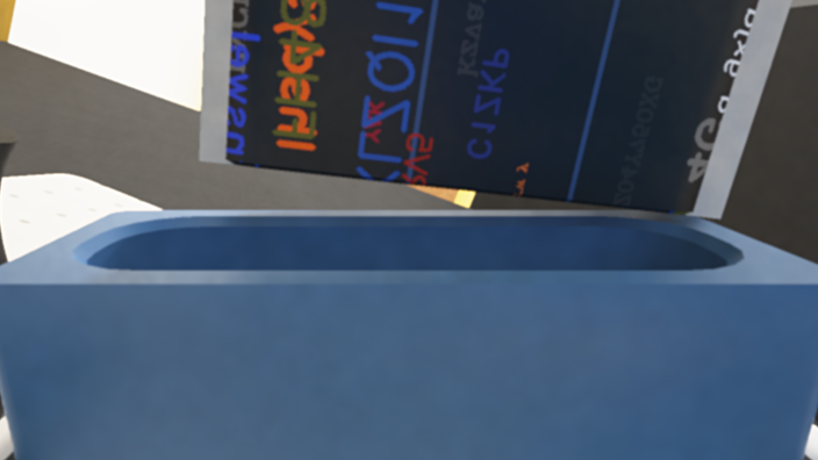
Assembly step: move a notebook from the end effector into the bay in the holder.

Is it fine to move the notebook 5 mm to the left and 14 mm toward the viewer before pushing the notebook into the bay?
No. Swing the notebook's tail end 7.3 deg to the left, pivoting on its tip. Turn it 6.2 deg clockwise, as seen from its tail end. Then make that move, and slide it straight in.
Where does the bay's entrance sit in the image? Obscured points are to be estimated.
(404, 238)
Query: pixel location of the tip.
(455, 178)
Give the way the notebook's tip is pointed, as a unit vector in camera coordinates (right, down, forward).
[-0.13, 0.94, 0.32]
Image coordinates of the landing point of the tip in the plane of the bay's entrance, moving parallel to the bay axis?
(453, 212)
